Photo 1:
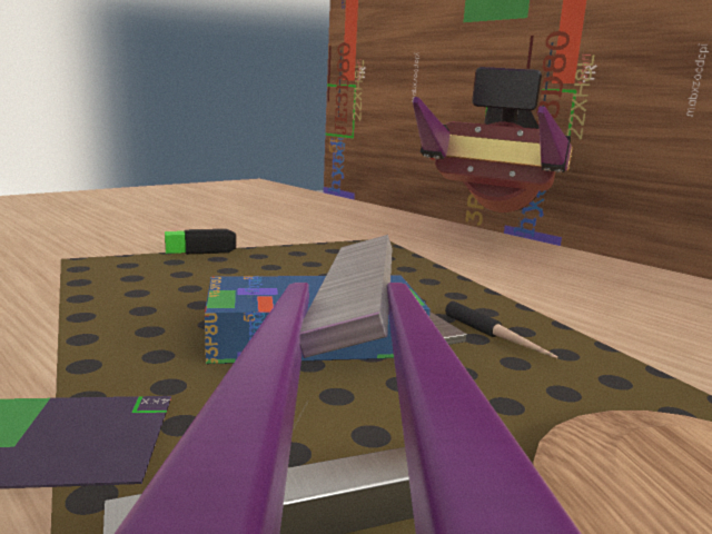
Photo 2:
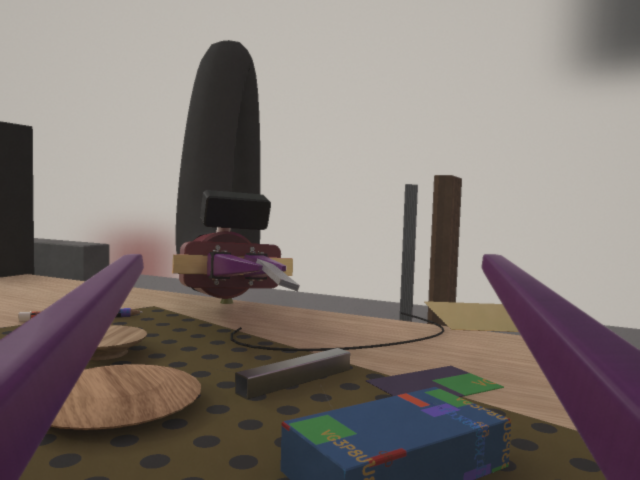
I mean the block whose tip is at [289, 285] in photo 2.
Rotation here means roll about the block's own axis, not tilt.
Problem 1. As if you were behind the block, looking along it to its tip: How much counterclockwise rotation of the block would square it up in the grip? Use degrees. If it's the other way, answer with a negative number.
-17
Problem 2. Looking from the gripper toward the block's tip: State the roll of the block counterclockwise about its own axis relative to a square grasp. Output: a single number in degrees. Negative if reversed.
+17
